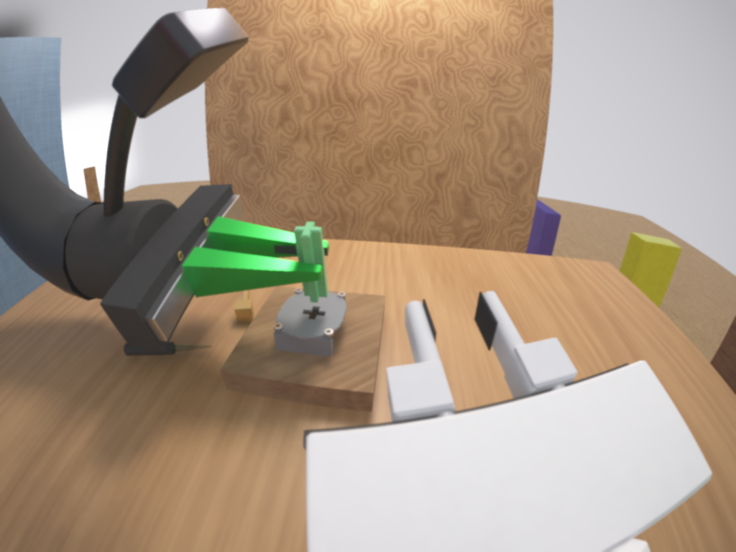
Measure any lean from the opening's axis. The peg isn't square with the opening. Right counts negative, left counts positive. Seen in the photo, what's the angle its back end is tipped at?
4°

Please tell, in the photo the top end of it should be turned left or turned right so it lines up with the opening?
right

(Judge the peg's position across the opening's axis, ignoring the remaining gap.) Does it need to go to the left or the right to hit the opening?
left

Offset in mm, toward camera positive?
-2.3 mm

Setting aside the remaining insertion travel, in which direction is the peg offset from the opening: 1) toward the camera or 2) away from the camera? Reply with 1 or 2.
2

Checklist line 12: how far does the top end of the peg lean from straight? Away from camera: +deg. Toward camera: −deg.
-14°

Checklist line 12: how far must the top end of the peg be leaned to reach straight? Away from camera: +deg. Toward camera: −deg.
14°

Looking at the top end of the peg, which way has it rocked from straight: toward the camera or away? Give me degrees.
Toward the camera, 14°
